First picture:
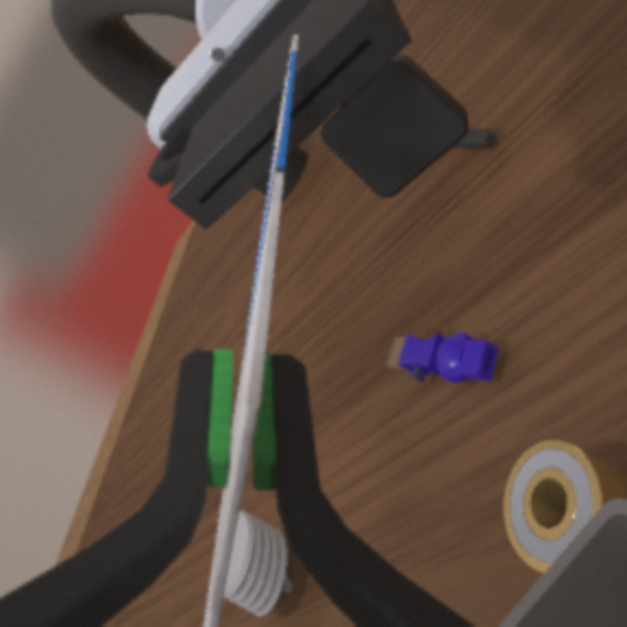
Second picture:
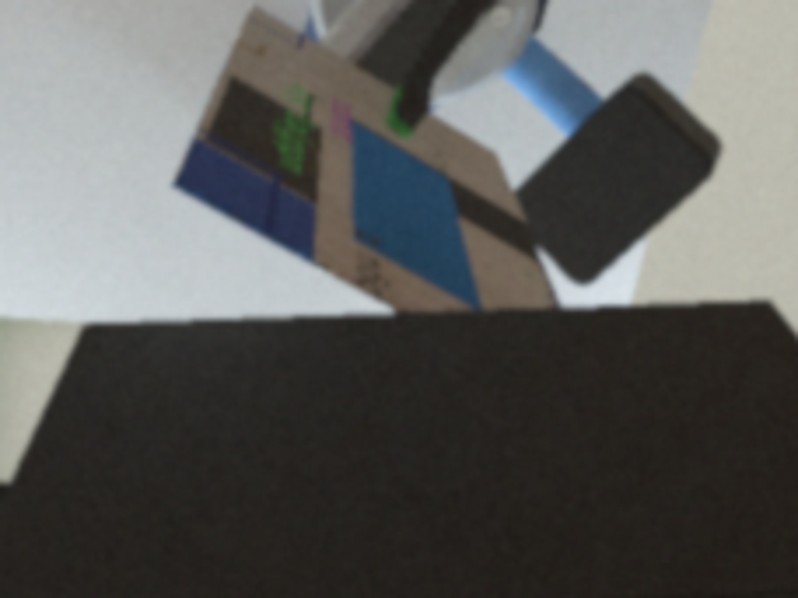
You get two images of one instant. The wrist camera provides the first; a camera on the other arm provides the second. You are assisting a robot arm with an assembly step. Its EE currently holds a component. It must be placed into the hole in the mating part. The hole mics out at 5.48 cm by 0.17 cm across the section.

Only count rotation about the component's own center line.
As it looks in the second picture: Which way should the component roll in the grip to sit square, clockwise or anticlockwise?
clockwise
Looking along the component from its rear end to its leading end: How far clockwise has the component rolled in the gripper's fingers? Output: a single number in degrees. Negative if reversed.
6
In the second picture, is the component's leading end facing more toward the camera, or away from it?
toward
